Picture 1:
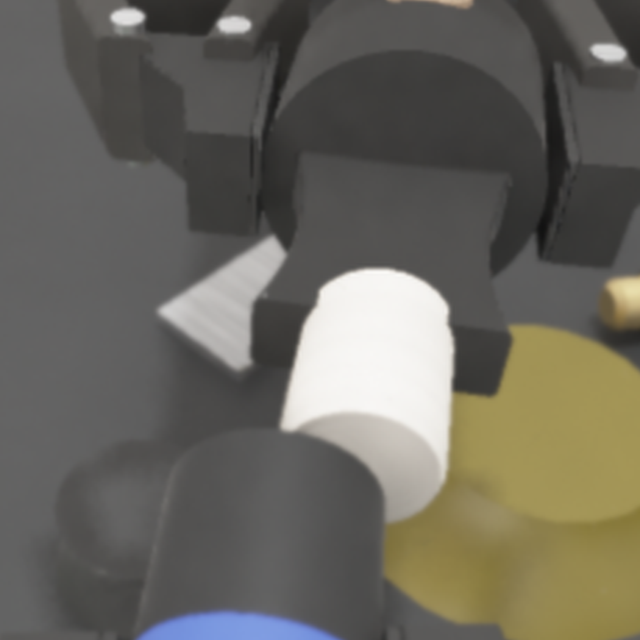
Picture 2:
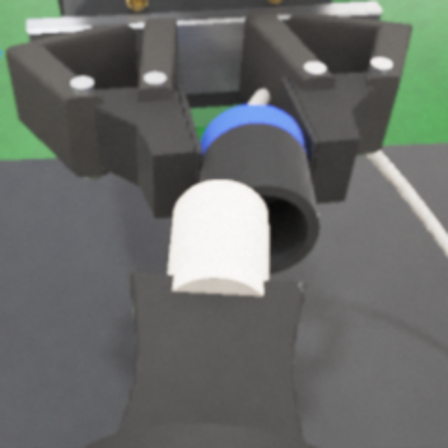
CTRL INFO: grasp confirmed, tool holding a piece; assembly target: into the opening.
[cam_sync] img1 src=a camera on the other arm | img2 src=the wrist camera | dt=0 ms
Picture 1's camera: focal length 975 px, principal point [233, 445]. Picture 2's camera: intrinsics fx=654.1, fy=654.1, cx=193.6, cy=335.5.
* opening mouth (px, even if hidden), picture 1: [275, 501]
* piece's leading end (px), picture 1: [358, 470]
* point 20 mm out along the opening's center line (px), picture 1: [294, 360]
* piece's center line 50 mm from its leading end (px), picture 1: [398, 197]
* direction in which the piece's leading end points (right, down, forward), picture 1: [-0.19, 0.70, -0.69]
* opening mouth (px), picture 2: [260, 234]
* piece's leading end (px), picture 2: [220, 215]
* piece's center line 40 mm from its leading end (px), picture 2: [211, 415]
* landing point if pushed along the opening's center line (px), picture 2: [220, 211]
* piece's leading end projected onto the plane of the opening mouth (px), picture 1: [357, 478]
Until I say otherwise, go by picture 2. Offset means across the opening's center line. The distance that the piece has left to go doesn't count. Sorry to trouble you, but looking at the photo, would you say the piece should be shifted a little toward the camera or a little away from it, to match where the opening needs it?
away
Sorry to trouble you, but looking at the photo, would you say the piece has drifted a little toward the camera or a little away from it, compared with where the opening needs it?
toward
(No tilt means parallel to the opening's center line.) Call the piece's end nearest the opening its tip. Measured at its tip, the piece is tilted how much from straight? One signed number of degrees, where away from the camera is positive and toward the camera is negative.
-3°
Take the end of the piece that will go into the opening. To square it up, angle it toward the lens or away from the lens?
Away from the lens
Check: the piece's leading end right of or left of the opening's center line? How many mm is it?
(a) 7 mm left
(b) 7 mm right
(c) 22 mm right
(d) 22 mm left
a
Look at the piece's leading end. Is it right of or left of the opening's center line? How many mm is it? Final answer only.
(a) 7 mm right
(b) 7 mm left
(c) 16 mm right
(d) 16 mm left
b
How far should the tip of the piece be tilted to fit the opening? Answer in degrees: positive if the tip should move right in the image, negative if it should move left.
-4°
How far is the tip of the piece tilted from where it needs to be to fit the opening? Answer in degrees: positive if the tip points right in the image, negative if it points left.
+4°
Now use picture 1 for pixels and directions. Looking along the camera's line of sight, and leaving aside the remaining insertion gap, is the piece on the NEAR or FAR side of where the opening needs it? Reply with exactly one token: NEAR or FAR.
NEAR
